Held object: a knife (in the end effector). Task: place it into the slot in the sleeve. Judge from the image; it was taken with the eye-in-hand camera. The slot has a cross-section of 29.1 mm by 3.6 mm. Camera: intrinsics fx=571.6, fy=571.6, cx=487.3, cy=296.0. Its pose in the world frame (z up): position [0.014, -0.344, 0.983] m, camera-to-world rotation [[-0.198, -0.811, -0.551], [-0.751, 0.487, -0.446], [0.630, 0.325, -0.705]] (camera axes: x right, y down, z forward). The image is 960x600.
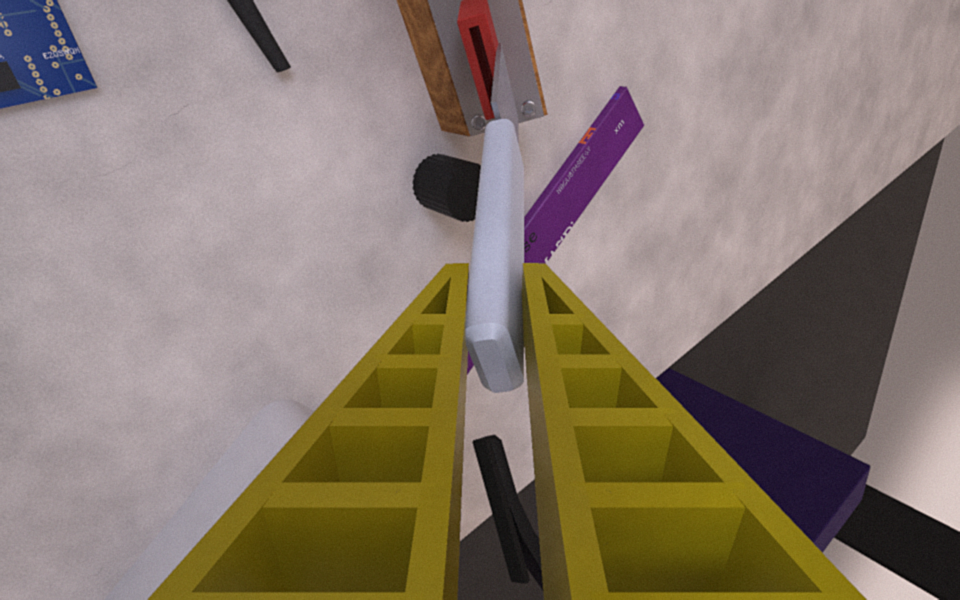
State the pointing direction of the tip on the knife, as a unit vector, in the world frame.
[0.13, -0.69, -0.71]
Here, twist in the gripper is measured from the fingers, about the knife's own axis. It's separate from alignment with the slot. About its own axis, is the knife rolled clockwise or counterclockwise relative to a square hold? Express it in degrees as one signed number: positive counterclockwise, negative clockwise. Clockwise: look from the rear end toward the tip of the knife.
14
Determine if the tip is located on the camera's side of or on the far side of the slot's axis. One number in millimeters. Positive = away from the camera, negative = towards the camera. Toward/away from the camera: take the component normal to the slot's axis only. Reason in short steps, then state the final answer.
Tip at [508, 80], slot at [485, 69]
Gap along the axis ≈ 2.3 mm
Pushed straight in, it lands at [508, 78]
Its miss has a component of 10.0 px away from the camera
Scale that way ≈ 2.91 px/mm
Offset = 10.0 / 2.91 = 3.4 mm
Final answer: 3.4
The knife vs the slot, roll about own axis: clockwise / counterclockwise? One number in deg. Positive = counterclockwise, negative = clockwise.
-2
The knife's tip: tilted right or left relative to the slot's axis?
right
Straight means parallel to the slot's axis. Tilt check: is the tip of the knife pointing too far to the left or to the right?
right
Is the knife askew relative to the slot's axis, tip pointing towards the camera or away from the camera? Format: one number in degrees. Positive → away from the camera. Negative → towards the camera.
-4
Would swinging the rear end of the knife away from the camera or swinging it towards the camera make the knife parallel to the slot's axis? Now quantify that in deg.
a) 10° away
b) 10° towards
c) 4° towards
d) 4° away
c
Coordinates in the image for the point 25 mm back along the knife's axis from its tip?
[506, 111]
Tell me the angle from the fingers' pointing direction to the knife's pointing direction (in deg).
12
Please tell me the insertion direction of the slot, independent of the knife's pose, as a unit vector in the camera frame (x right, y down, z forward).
[0.00, -0.62, 0.79]
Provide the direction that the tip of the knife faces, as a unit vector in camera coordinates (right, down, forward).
[0.05, -0.67, 0.74]
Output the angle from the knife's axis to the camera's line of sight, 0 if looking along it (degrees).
22
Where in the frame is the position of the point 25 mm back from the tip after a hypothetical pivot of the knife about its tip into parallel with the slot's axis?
[510, 105]
